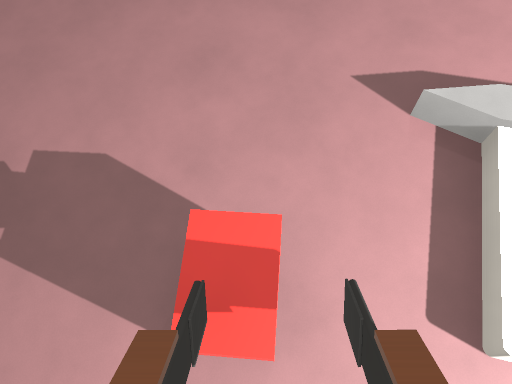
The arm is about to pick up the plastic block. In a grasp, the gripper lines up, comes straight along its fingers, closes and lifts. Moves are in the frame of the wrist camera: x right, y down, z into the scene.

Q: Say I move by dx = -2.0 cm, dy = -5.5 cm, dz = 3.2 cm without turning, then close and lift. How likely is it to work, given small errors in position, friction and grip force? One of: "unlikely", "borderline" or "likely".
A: unlikely

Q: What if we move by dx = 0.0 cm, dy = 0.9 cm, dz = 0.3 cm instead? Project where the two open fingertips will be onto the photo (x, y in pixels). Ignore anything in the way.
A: [206, 317] and [342, 317]

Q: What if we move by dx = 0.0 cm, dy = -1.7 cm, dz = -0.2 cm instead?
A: [205, 262] and [345, 261]
